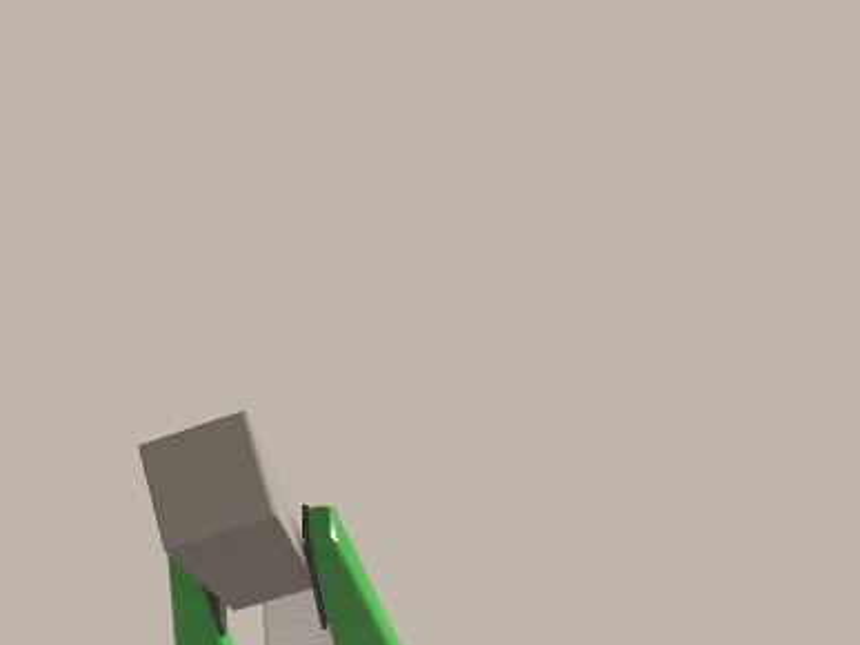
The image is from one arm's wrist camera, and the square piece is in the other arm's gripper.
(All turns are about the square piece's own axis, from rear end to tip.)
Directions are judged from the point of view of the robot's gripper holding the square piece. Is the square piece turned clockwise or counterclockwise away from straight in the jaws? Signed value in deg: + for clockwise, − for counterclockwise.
12
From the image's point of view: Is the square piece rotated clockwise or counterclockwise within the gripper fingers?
Counterclockwise
